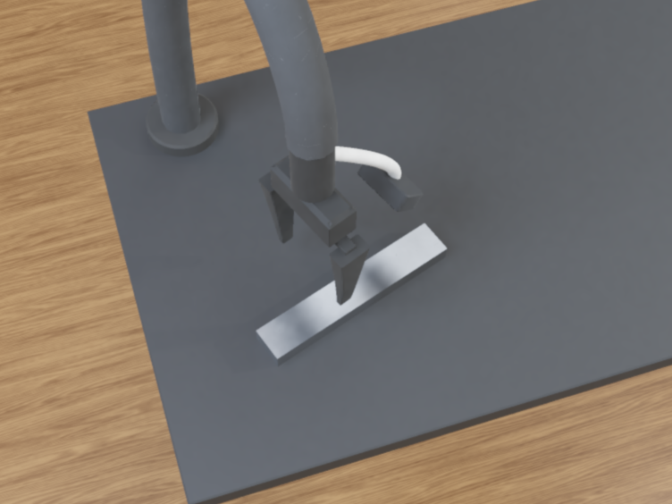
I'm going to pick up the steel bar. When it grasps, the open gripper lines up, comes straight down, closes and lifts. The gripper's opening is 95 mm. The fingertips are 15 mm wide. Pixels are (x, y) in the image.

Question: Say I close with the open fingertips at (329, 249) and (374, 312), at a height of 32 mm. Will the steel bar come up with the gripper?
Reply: No.
